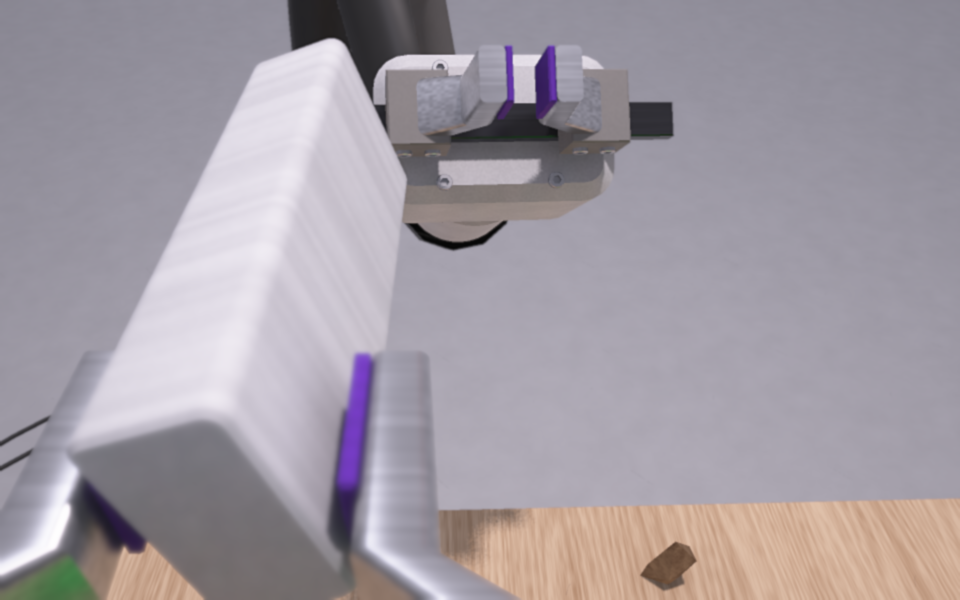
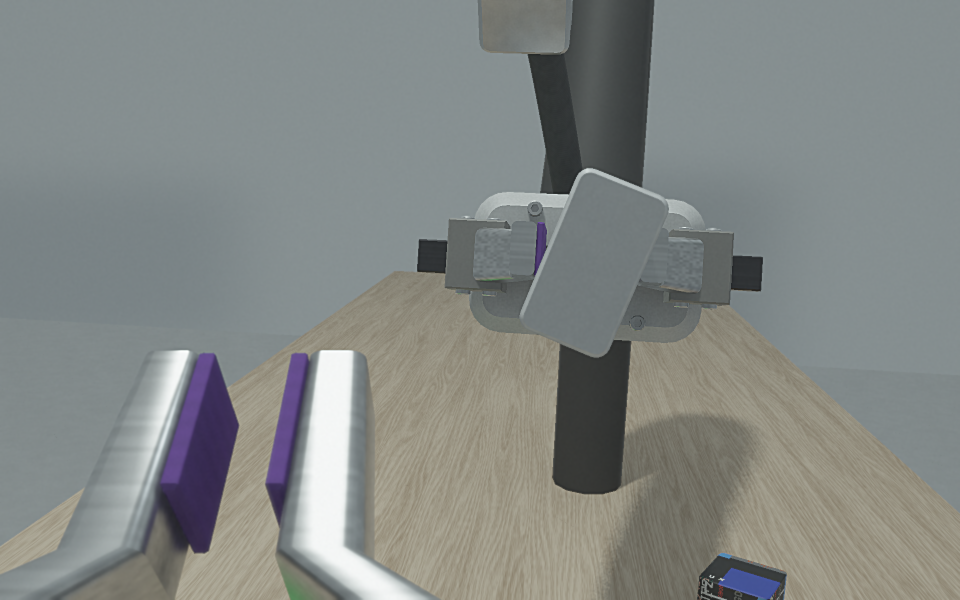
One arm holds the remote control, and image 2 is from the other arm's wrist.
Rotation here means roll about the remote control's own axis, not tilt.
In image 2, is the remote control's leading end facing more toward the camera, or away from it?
toward

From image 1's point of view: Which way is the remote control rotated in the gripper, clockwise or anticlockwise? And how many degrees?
anticlockwise, 19°

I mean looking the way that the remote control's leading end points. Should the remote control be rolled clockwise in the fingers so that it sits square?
yes

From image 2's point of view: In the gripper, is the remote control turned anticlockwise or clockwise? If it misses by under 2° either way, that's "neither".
clockwise
